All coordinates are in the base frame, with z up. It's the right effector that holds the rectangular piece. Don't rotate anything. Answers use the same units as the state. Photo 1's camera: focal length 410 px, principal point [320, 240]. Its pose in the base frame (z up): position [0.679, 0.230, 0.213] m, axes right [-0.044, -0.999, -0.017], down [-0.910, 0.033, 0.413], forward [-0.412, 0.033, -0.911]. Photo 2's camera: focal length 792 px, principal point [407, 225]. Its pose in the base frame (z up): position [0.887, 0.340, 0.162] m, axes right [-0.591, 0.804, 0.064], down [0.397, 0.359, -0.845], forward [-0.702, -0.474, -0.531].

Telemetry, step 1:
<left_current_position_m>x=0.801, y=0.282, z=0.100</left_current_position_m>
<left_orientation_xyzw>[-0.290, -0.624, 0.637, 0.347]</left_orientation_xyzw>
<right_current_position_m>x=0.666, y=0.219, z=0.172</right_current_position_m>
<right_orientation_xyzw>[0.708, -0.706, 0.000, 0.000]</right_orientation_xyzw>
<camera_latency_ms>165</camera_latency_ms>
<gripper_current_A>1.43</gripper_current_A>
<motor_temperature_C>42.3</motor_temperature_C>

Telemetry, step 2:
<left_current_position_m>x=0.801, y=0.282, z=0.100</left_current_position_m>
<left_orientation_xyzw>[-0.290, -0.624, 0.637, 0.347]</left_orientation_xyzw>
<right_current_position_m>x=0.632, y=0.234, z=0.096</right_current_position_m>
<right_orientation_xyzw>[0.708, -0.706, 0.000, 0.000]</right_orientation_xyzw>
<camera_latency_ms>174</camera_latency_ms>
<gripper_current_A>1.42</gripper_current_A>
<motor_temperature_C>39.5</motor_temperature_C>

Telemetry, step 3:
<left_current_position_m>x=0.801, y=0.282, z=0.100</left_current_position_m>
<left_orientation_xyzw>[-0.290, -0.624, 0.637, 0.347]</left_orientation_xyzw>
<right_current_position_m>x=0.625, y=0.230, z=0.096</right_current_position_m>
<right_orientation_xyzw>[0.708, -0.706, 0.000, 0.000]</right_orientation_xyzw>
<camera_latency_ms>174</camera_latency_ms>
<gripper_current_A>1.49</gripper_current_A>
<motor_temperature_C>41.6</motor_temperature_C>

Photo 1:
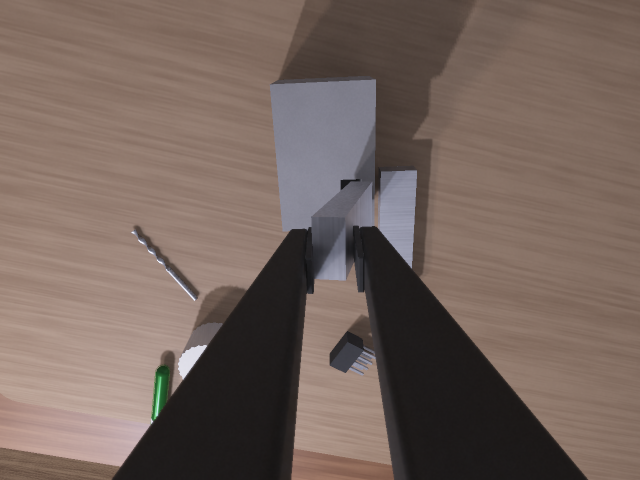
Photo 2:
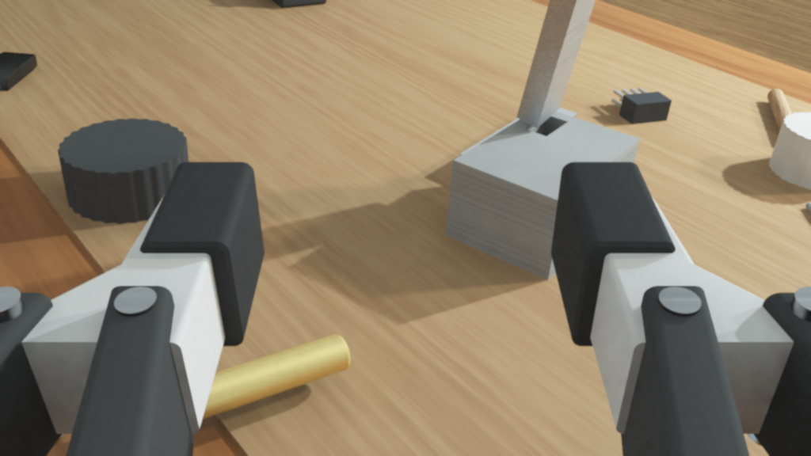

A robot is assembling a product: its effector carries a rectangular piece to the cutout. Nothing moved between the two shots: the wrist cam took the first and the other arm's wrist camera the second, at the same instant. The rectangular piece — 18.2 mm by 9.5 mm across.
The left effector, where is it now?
x=0.801, y=0.282, z=0.100
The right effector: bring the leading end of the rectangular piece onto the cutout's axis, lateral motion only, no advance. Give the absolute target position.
x=0.625, y=0.234, z=0.096
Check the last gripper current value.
1.49 A
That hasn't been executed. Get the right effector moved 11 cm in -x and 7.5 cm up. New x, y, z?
x=0.515, y=0.230, z=0.171
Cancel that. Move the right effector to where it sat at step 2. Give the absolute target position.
x=0.632, y=0.234, z=0.096
